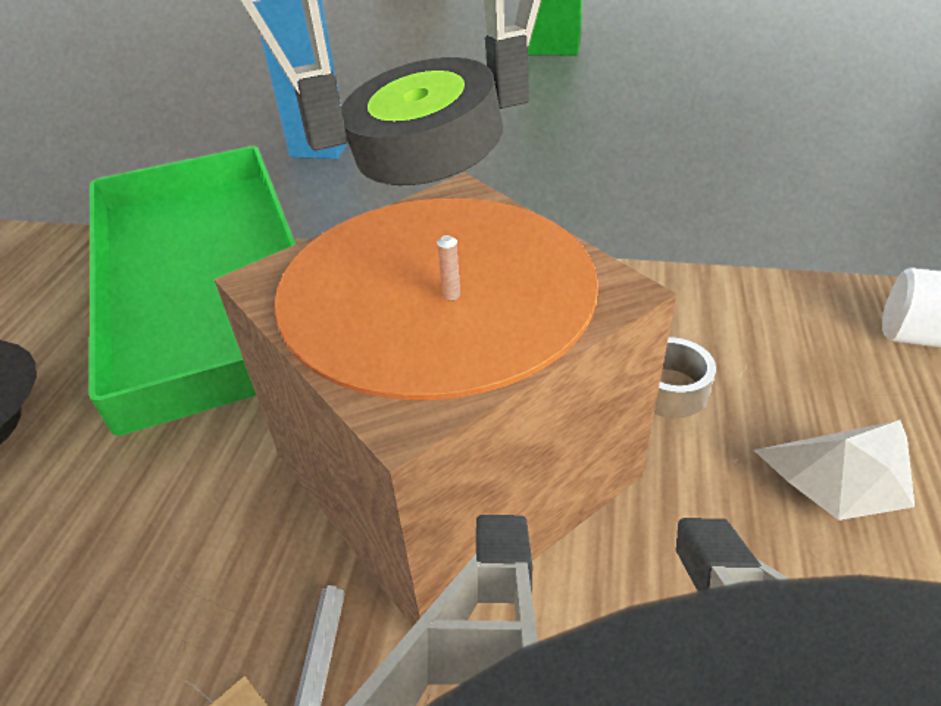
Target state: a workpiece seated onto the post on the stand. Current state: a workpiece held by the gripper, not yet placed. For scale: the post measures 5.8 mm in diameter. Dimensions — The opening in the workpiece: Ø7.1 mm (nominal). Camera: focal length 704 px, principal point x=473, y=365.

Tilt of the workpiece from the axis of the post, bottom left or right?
right
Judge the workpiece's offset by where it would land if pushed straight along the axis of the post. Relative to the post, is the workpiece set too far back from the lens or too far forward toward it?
Too far back from the lens, 8.1 mm.
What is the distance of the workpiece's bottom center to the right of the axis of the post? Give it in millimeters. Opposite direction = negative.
-2.5
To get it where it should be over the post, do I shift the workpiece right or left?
right
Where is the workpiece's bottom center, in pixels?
x=429, y=143
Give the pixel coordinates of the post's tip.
x=446, y=238
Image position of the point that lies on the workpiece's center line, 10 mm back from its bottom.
x=419, y=110
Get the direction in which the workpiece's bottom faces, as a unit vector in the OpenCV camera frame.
[0.21, 0.67, 0.71]
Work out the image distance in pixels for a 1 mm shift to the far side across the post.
1.9
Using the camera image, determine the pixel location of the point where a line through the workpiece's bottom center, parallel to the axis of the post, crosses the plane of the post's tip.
x=436, y=224
